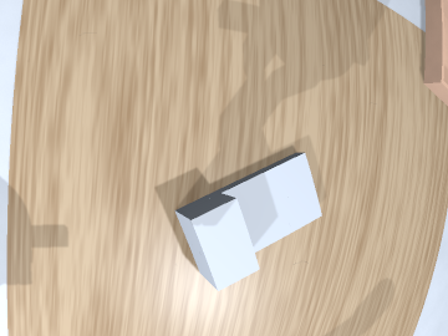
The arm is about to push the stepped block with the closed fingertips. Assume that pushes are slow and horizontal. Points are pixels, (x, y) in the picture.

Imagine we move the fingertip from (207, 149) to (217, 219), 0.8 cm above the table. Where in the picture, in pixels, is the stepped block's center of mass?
(242, 223)

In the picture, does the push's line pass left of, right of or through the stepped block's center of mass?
Left of it

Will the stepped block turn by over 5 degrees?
Yes
